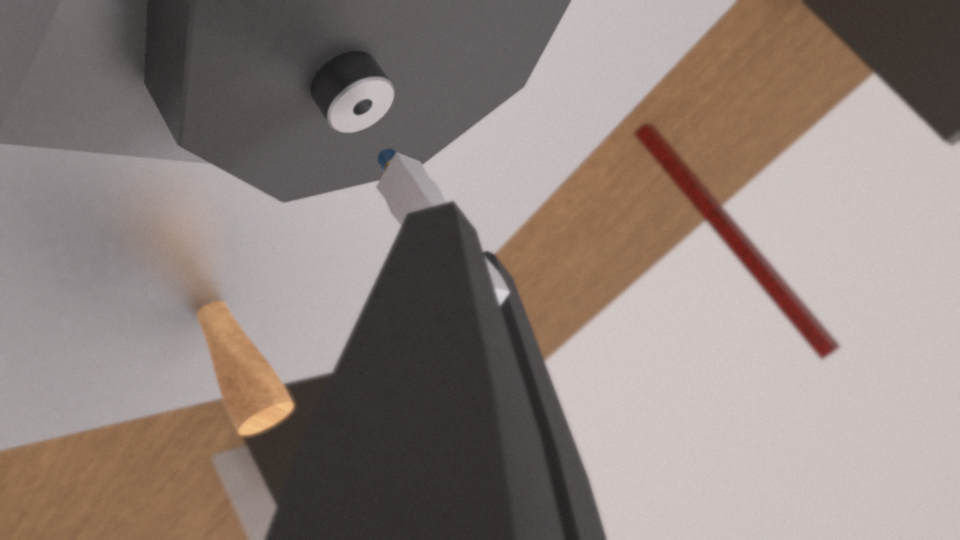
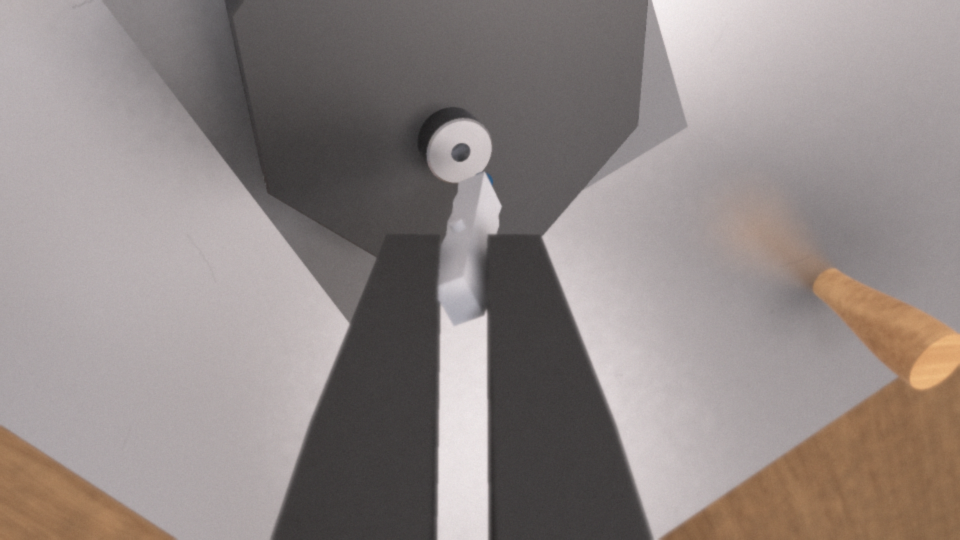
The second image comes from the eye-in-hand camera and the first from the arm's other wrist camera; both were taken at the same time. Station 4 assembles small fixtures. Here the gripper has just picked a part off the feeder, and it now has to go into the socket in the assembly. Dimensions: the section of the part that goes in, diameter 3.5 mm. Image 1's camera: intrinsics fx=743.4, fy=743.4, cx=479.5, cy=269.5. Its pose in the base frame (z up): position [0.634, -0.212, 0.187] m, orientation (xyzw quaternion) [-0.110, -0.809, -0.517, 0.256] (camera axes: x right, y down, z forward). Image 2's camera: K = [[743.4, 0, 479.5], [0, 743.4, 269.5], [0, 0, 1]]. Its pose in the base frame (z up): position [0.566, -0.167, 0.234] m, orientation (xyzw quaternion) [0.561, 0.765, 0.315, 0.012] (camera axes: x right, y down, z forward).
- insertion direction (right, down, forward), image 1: [-0.53, -0.78, 0.33]
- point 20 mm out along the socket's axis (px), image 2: [499, 197]
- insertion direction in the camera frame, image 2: [-0.33, -0.50, 0.80]
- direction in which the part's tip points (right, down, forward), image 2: [0.08, -0.49, 0.87]
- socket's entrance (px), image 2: [460, 152]

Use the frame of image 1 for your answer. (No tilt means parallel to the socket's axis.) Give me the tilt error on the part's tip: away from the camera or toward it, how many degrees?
Away from the camera, 24°

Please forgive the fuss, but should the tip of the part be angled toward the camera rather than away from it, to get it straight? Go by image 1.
Yes

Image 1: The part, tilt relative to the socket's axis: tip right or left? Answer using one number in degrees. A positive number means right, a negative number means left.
0
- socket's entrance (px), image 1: [362, 107]
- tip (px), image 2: [482, 181]
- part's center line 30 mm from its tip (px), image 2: [465, 264]
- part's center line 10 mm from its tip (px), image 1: [407, 188]
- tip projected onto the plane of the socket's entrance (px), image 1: [357, 113]
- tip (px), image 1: [387, 157]
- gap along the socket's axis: 10.3 mm
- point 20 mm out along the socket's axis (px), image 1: [421, 194]

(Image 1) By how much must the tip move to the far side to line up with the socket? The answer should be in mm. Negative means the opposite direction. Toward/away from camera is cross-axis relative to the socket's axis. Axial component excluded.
-0.7

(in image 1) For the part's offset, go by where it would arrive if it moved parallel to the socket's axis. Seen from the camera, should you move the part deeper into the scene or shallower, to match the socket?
Shallower
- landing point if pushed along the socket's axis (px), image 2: [464, 158]
